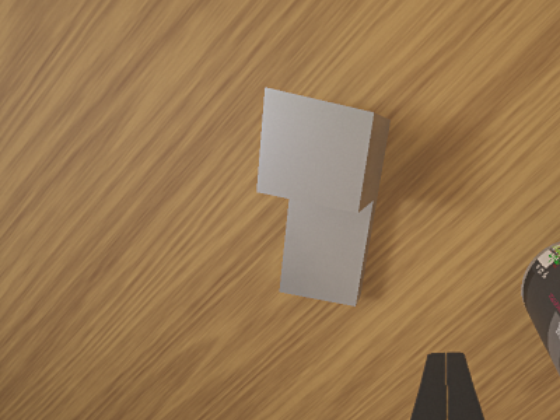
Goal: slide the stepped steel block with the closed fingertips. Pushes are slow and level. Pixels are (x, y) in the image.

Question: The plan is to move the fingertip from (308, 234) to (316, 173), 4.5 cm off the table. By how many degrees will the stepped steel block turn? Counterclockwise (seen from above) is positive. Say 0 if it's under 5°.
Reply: 0
